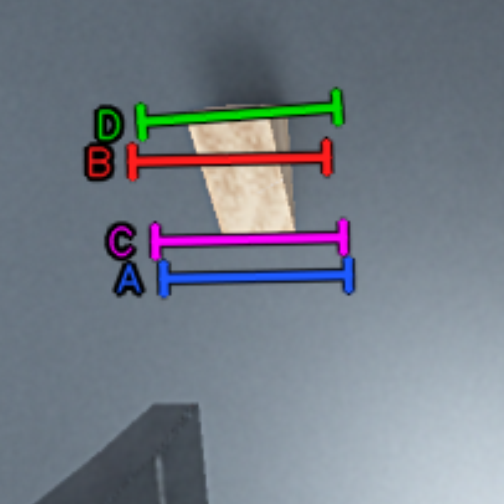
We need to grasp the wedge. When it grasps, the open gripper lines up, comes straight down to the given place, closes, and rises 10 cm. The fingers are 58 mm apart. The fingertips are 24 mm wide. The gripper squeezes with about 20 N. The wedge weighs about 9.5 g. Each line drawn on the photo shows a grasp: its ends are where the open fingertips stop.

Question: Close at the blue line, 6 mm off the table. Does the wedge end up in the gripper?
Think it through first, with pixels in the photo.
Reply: Open fingertips: (163, 278) and (348, 274)
Way in: clear.
Between the pads: nothing. They close 6 mm to the side of it.
Answer: No
